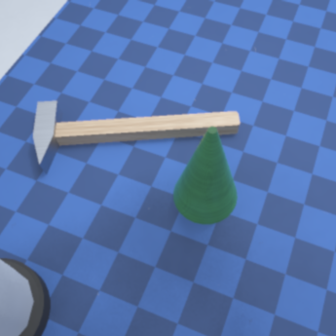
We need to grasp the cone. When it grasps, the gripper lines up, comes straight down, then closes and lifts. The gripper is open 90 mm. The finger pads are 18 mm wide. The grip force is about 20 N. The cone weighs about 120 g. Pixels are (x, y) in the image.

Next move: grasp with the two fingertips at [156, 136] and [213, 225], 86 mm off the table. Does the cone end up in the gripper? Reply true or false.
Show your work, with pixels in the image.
Way in: clear.
Between the pads: nothing. They close 15 mm to the side of it.
Answer: false
